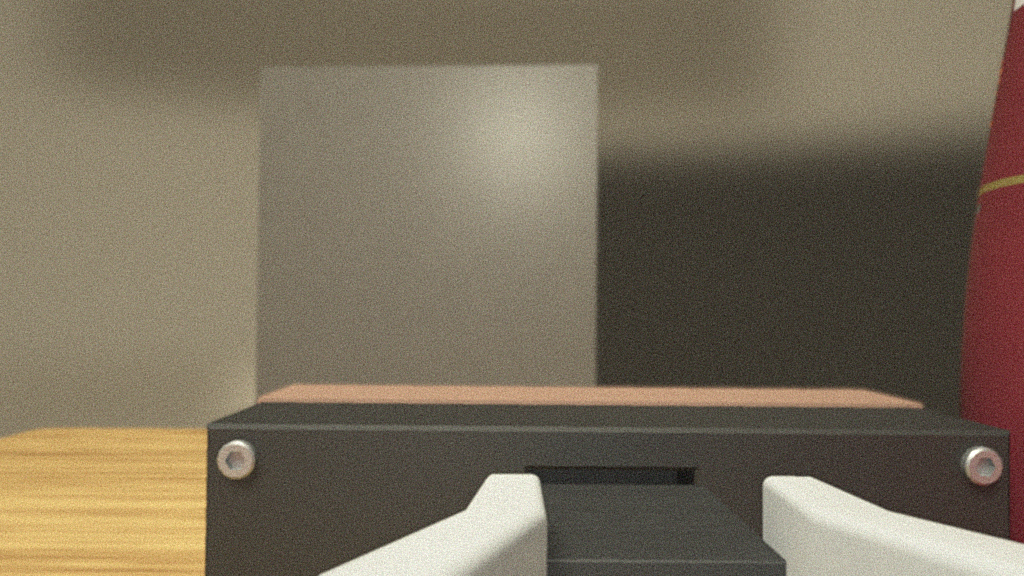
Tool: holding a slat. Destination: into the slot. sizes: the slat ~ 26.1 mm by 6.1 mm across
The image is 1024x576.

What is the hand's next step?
It's lined up and straight, so slide it straight in.
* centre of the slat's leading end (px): (617, 504)
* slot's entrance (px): (612, 492)
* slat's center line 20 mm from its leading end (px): (638, 542)
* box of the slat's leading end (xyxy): [531, 483, 703, 525]
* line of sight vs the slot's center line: 15°
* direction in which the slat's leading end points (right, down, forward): [-0.01, 0.02, 1.00]
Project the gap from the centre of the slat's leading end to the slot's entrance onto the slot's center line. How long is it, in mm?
Hard to tell when looking along the axis: about 0 to 10 mm. A side view would help.
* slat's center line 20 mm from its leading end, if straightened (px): (638, 542)
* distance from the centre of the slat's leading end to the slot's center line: 0.2 mm
